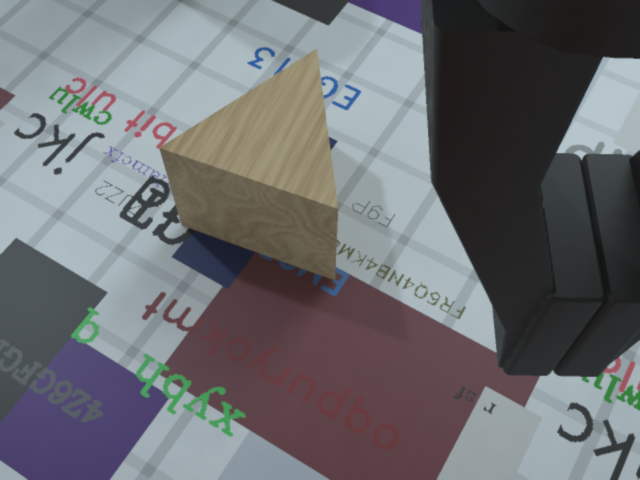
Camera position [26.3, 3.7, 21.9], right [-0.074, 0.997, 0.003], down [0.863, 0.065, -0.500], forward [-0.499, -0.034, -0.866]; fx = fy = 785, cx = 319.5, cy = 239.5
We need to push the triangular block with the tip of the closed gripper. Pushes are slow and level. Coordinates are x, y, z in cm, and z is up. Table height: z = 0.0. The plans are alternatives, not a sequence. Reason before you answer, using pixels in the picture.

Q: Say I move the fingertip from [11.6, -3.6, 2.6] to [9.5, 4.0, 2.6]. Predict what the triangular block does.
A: Center of mass: [275, 173]
Path: [120, 127] to [368, 92]
Looking along the push, its line passes 2.3 cm left of the center of mass.
Pushing on the left turns it clockwise.
Answer: It slides, and turns clockwise by about 25° (seen from above).

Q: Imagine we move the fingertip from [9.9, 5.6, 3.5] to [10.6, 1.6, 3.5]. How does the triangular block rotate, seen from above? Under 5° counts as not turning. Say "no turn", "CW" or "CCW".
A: Center of mass: [275, 173]
Path: [419, 84] to [289, 94]
Looking along the push, its line passes 1.9 cm right of the center of mass.
Pushing on the right turns it counterclockwise.
Answer: CCW

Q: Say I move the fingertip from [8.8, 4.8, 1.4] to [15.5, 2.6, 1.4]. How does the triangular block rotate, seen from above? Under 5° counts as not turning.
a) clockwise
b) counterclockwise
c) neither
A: Center of mass: [275, 173]
Path: [388, 100] to [308, 272]
Looking along the push, its line passes 2.1 cm left of the center of mass.
Pushing on the left turns it clockwise.
Answer: a

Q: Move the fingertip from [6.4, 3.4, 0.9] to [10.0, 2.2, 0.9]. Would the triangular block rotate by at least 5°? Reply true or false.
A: Center of mass: [275, 173]
Path: [351, 54] to [310, 132]
The line of the push goes through the center of mass.
That leaves almost no lever to turn it.
Answer: false
